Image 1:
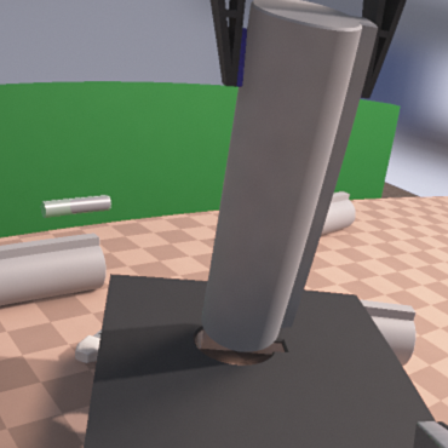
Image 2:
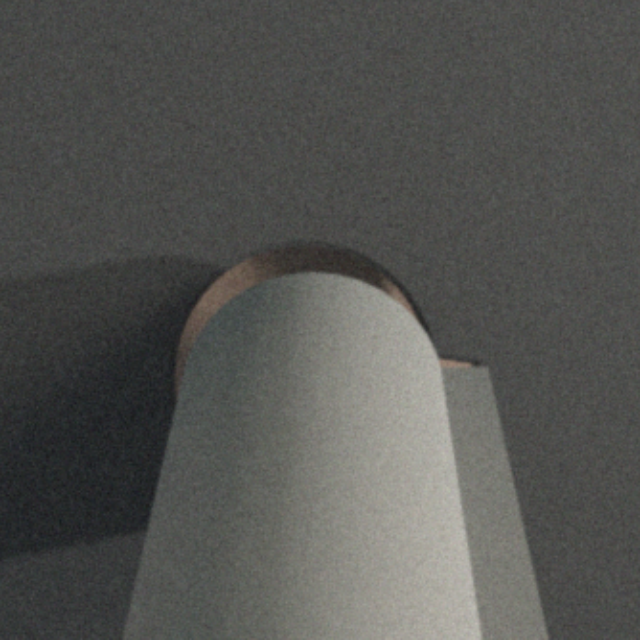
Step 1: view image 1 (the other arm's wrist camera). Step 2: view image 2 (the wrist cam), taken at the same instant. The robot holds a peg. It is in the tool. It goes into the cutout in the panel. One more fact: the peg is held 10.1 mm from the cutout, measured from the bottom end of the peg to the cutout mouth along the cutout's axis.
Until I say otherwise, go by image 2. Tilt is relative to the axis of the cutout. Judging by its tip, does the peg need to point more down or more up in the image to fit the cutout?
down
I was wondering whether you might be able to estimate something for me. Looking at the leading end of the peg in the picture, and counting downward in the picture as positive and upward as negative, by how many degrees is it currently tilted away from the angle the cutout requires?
-15°
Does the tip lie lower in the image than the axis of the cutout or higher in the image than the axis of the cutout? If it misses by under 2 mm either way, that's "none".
none
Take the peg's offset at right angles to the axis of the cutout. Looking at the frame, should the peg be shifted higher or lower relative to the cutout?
Higher
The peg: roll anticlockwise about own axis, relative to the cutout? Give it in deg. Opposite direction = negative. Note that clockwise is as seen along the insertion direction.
9
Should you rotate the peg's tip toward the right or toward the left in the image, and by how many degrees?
Toward the left, 3°
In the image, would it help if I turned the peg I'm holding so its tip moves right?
No
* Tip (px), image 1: (240, 323)
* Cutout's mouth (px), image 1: (234, 341)
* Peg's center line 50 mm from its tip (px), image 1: (260, 236)
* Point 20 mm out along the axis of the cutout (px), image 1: (241, 304)
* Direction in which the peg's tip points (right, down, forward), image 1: [-0.06, 0.67, 0.74]
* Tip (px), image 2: (313, 394)
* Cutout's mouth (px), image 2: (303, 376)
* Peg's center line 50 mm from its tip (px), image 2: (305, 613)
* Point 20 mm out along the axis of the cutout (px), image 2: (308, 404)
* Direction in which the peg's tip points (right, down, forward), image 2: [0.02, -0.17, 0.99]
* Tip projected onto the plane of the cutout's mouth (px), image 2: (310, 381)
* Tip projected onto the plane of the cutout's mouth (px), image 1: (236, 342)
